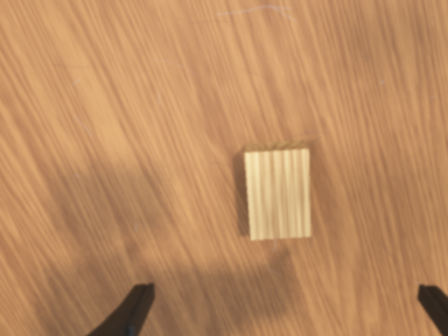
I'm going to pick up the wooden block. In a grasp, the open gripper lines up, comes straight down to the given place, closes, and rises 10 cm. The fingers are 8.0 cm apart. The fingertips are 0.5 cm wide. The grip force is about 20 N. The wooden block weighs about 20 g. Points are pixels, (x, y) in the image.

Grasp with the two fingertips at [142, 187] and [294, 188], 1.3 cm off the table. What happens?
A finger hits the wooden block on the way in.
